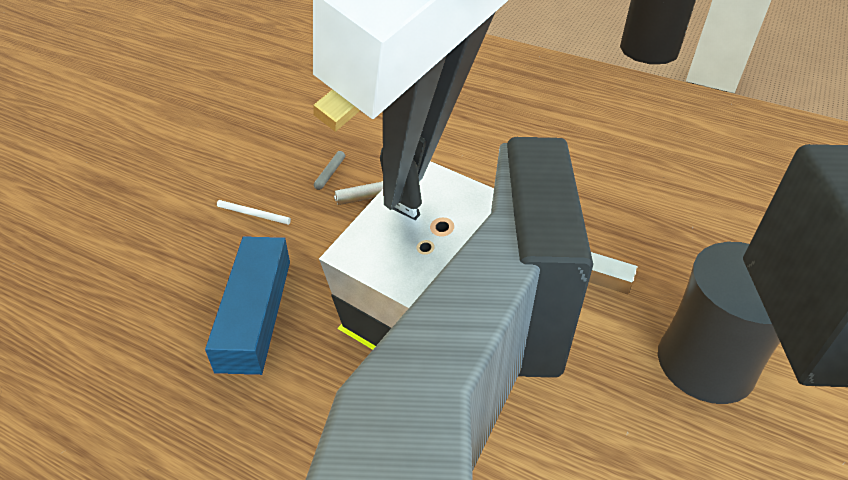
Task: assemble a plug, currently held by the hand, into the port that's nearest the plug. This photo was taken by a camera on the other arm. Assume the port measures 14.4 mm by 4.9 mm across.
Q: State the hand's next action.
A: Roll the plug 4° counterclockwise, as seen from its back end. Then push it straight in.

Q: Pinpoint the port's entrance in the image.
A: (406, 209)

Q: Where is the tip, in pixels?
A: (406, 209)

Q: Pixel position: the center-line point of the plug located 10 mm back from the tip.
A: (404, 197)

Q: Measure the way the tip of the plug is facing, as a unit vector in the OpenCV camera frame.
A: [0.09, 0.61, 0.79]

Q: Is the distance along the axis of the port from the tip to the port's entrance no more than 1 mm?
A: Yes

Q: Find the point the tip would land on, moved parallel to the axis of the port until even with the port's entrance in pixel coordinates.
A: (406, 209)

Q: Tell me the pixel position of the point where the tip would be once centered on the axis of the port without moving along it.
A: (406, 209)
